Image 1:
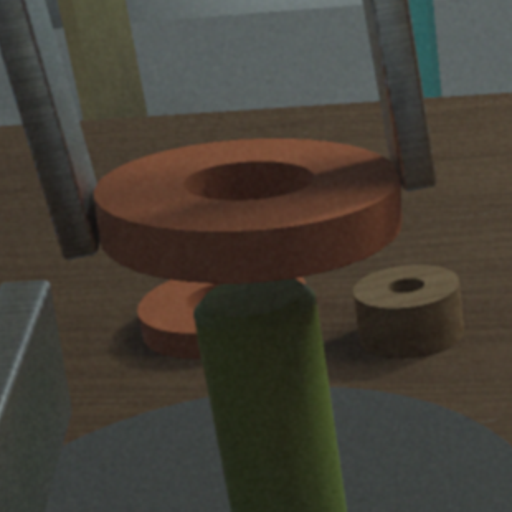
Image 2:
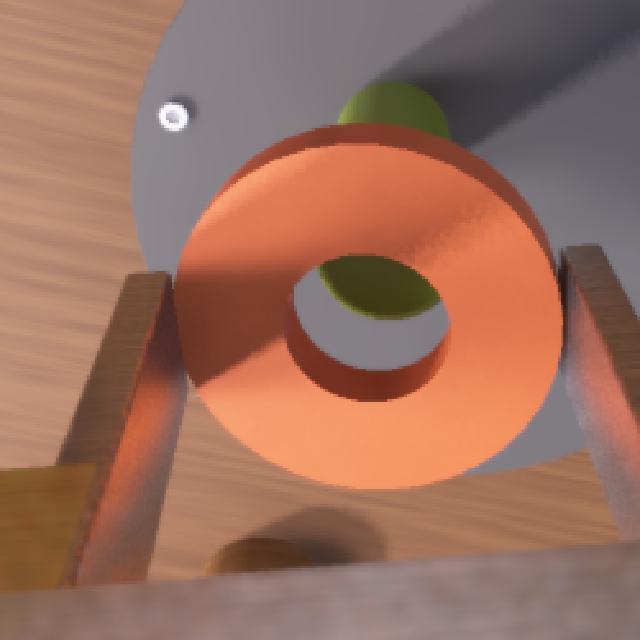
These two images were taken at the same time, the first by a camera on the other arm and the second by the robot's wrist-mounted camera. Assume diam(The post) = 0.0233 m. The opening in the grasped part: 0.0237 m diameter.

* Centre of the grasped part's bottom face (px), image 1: (252, 228)
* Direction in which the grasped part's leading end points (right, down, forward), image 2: [0.04, -0.47, 0.88]

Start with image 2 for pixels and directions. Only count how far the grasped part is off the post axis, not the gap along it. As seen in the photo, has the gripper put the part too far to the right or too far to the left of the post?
It has put it too far to the left.

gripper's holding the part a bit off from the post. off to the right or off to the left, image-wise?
to the left
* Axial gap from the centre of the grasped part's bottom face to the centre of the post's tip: 12.9 mm
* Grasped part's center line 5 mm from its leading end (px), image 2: (370, 316)

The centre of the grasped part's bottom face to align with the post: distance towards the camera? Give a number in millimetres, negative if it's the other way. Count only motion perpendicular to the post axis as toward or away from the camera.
+0.6
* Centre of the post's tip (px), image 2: (388, 261)
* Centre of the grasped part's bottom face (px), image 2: (373, 301)
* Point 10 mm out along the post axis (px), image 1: (244, 245)
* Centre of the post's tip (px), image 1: (253, 294)
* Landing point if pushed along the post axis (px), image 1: (263, 292)
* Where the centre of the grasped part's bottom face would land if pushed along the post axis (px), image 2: (376, 264)
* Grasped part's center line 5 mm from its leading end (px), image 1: (250, 202)

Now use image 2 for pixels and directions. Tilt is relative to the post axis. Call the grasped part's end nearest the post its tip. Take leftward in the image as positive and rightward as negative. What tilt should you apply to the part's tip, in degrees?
5°

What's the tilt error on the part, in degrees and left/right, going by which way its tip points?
5° right

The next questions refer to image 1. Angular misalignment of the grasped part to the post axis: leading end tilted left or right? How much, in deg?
5° left

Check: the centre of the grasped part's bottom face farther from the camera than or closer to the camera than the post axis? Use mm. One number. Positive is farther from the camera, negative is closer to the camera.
+0.4
